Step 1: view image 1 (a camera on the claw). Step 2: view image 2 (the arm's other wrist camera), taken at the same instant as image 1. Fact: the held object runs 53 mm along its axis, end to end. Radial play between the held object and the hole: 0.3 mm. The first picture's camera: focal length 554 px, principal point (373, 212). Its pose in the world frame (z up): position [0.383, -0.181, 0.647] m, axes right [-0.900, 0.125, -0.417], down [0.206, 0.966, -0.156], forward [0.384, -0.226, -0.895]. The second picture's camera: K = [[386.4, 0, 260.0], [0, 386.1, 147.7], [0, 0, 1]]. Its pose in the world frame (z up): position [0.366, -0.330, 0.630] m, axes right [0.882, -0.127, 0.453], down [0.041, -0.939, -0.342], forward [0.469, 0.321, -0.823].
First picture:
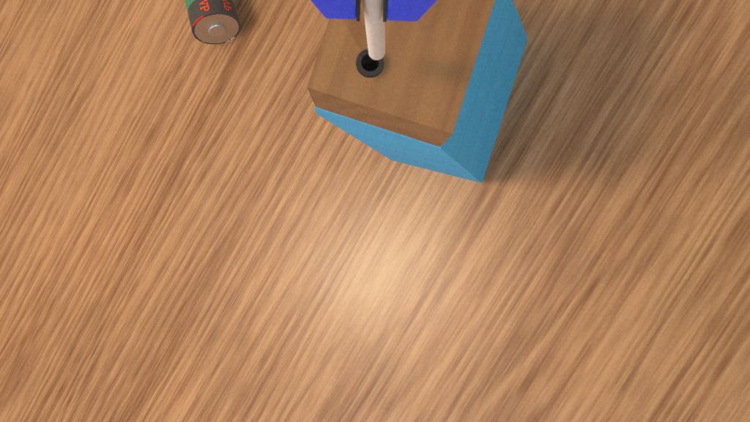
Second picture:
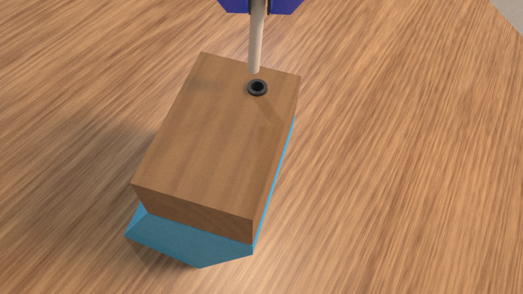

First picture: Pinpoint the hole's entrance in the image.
(370, 62)
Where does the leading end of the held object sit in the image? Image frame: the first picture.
(376, 51)
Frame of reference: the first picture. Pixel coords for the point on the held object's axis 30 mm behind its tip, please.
(373, 4)
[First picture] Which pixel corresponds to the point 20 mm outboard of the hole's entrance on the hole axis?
(370, 39)
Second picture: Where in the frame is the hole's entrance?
(257, 86)
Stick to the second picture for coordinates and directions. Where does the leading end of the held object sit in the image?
(253, 69)
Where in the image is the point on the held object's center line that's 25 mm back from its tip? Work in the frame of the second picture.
(257, 16)
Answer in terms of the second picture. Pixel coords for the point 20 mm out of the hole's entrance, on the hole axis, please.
(258, 49)
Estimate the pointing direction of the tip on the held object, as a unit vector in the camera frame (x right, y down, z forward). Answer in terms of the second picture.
[-0.07, 0.50, 0.87]
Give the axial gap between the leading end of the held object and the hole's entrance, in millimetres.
9.7 mm
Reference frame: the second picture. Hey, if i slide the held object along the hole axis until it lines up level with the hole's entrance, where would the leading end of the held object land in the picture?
(252, 86)
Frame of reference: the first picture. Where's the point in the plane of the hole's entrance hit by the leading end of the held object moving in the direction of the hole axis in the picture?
(376, 62)
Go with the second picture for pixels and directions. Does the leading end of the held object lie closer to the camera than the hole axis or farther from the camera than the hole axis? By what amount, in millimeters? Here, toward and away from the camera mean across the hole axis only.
closer, 0.1 mm
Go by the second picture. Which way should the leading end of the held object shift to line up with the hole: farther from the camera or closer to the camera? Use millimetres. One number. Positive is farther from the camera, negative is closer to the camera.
0.1
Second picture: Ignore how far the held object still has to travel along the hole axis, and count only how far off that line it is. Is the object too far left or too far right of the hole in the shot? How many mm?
Left, 1.7 mm
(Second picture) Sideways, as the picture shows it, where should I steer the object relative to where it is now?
Further right
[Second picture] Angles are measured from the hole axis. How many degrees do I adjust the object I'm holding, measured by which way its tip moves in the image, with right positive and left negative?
2.5°
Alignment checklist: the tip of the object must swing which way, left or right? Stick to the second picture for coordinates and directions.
right
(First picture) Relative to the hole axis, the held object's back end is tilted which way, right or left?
left
